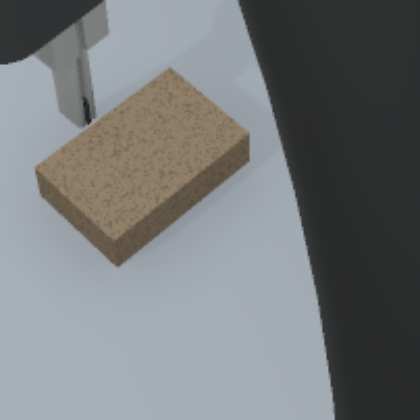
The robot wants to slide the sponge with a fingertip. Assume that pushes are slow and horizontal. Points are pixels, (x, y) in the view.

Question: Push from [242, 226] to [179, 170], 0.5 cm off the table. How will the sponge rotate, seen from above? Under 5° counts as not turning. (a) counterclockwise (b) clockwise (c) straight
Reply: a
